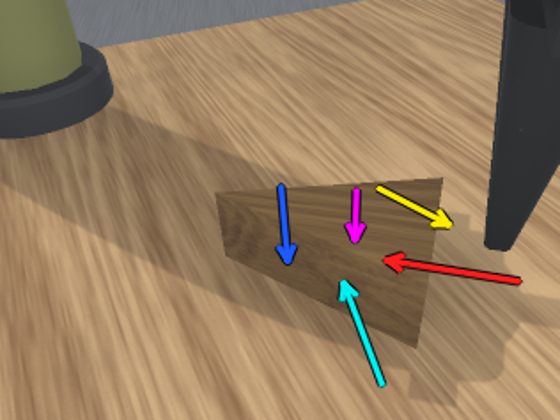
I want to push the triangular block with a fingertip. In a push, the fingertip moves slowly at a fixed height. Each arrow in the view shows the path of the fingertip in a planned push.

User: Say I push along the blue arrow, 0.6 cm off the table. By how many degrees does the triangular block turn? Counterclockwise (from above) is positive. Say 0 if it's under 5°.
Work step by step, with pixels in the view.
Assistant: The push goes from (281, 186) to (287, 261).
In the view, it goes mostly down.
The center of mass is at (357, 247). Projected to the push's height, it's at (356, 265).
The push's line passes left of the center of mass.
Pushing down, left of the center of mass, turns it counterclockwise.
Answer: 30
